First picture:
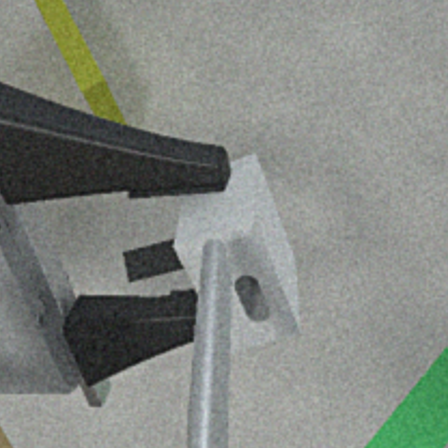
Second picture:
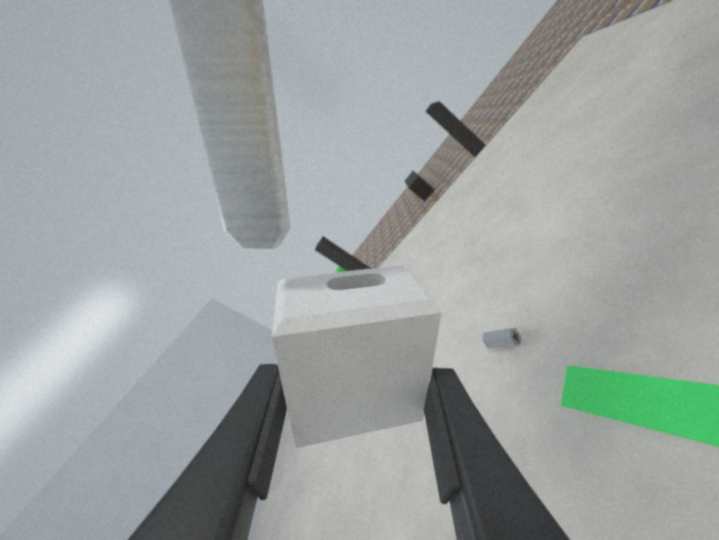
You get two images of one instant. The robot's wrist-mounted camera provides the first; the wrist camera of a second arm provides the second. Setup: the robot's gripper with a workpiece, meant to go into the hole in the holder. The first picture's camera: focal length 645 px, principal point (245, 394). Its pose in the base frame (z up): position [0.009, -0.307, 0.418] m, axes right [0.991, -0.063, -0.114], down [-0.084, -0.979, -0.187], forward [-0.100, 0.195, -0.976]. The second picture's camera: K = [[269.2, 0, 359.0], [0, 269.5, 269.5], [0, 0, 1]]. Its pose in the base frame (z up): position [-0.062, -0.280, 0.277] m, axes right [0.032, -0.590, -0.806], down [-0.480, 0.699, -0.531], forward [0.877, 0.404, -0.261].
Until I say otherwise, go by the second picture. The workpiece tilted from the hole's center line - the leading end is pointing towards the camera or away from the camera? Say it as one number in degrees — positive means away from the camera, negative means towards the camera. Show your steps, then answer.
If it were straight, the workpiece would be seen about 68° from end-on
It's seen about 69° from end-on
Its tail end leans 69 - 68 = 1° away from the camera, so its leading end points towards the camera
So: -1
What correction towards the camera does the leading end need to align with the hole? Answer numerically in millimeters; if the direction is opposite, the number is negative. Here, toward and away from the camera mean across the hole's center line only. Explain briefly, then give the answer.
The second picture: leading end at (260, 245), hole at (356, 281)
The first picture: leading end at (218, 256), hole at (252, 299)
Let g be the gap along the axis, d the offset away from the second picture's camera, and s the offset to the right in the second picture
s ≈ -21.0 mm
In the second picture it looks 8.0 mm out along the axis: 0.86 g + 0.51 d + 0.09 s = 8.0
In the first picture it looks -7.9 mm across the axis (right is positive): 0.93 d + 0.36 s = -7.9
Solving: g = 11.7 mm, d = -0.4 mm
So: -0.4
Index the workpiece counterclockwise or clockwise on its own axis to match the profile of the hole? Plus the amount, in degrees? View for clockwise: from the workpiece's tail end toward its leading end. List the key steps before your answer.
Across its leading end, its midline runs from (242, 245) to (279, 246)
Matched to the hole, that would run from (241, 247) to (280, 244)
So it's rolled about 12° clockwise
So: 12° counterclockwise
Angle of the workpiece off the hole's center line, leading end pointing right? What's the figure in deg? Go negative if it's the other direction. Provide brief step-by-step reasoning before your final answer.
Leading end at (260, 245)
30 mm back along its center line: (230, 77)
If it were straight, that would be at (227, 76)
The difference has a component of 2.7 px right
At about 6.47 px/mm, that's 2.7 / 6.47 = 0.4 mm
Its tail end leans asin(0.4 / 30) = 1° that way, so its leading end points left
So: -1
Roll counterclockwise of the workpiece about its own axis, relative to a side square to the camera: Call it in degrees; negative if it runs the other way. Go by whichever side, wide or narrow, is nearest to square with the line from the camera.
-22
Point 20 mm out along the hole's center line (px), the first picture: (251, 346)
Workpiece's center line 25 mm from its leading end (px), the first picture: (214, 322)
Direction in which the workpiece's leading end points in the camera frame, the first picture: [0.00, -0.68, 0.73]
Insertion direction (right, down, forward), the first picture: [0.02, -0.67, 0.74]
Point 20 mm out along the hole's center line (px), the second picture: (355, 202)
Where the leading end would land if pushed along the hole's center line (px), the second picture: (270, 291)
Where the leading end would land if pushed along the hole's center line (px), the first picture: (220, 230)
